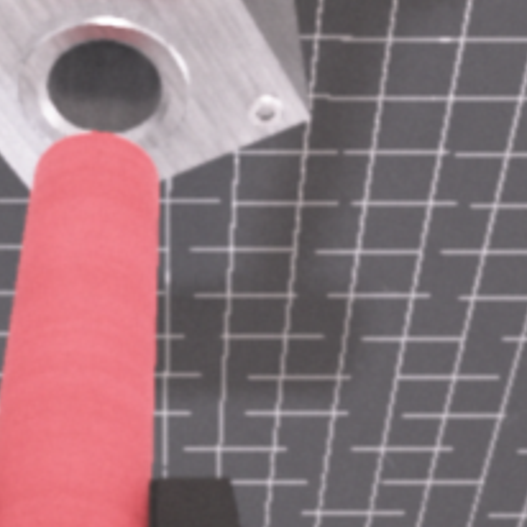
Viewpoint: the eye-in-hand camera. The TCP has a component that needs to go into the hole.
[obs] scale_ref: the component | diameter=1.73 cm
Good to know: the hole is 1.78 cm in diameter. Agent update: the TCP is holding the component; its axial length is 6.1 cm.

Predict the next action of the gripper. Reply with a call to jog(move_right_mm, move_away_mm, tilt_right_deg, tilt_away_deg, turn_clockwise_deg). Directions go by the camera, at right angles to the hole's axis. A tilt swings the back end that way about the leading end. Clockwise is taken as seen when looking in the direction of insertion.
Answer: jog(0.1, 0.1, 0, 0, 0)
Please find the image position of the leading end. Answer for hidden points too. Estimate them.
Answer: (96, 181)
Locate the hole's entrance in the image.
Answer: (104, 93)
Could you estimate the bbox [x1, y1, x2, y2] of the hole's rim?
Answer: [46, 45, 162, 139]
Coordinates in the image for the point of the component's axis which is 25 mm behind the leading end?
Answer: (84, 313)
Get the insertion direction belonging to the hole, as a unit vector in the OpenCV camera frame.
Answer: [0.00, -0.62, 0.78]
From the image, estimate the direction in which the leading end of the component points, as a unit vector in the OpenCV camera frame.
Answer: [0.00, -0.62, 0.78]
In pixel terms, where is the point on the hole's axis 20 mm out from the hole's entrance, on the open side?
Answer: (97, 178)
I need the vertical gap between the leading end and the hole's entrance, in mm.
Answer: 20.8
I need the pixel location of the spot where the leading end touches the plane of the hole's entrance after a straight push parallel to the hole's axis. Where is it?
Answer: (103, 93)
